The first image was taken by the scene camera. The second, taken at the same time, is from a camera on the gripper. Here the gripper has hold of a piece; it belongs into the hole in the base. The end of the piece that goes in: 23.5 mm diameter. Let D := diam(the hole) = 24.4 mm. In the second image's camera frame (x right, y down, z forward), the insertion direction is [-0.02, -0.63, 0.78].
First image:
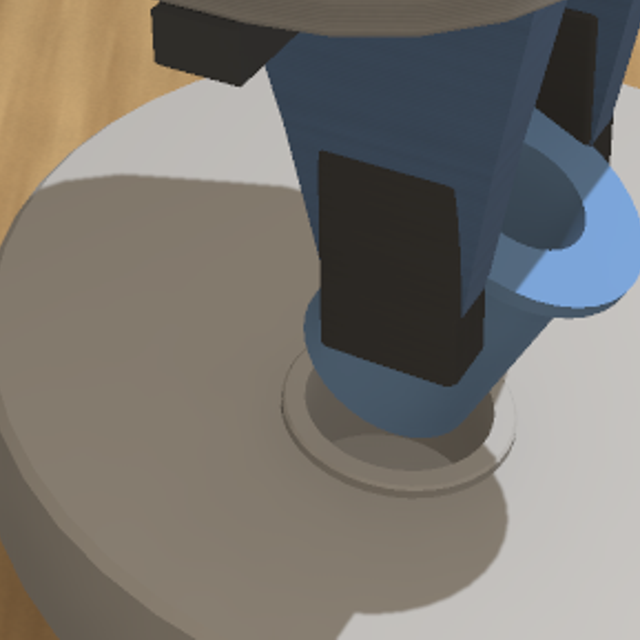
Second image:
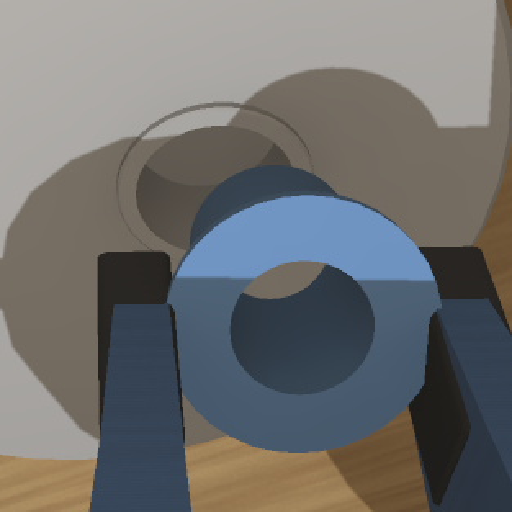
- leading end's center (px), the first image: (390,355)
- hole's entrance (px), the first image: (399,401)
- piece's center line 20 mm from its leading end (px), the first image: (469,256)
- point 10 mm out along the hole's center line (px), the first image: (408,342)
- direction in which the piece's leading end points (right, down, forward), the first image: [-0.40, 0.67, 0.63]
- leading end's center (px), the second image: (271,244)
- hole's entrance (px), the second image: (215,192)
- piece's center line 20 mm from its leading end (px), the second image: (289,293)
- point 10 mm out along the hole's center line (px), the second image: (222,233)
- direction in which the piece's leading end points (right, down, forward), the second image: [0.04, -0.28, 0.96]
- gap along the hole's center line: 13.2 mm
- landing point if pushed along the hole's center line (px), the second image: (259,189)
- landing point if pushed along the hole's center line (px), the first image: (379,433)
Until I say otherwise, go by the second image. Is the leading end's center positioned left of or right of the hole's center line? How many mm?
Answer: 6.7 mm right
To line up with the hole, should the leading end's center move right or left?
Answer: left
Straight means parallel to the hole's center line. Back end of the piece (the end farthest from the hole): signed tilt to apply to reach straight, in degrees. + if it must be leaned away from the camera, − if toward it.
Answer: 22.5°
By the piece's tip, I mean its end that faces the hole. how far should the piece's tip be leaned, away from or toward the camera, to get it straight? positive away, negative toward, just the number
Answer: -22.5°
